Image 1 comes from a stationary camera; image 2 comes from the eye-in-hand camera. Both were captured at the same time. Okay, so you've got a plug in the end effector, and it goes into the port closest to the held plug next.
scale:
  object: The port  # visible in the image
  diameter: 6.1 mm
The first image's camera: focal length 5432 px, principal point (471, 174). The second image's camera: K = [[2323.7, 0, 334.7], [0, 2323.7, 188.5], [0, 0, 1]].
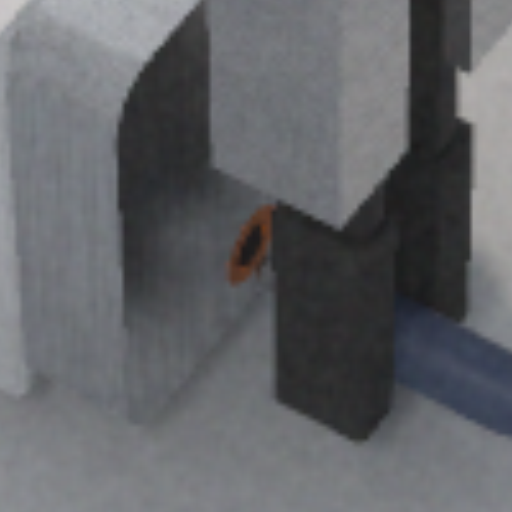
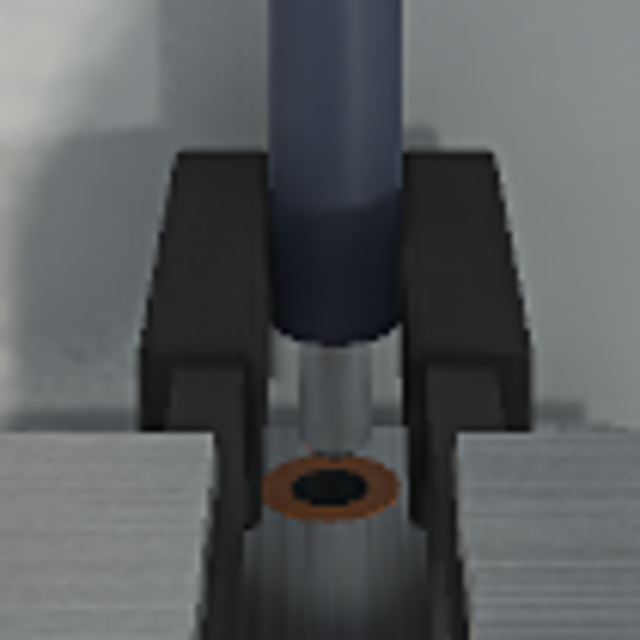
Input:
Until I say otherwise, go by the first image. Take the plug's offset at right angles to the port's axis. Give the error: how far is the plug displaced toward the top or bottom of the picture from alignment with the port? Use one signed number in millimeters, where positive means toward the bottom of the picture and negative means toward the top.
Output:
+1.9 mm

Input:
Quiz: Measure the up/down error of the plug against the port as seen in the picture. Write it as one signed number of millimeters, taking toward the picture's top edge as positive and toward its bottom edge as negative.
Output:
-1.9 mm

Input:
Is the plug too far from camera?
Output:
Yes

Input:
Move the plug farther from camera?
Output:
No
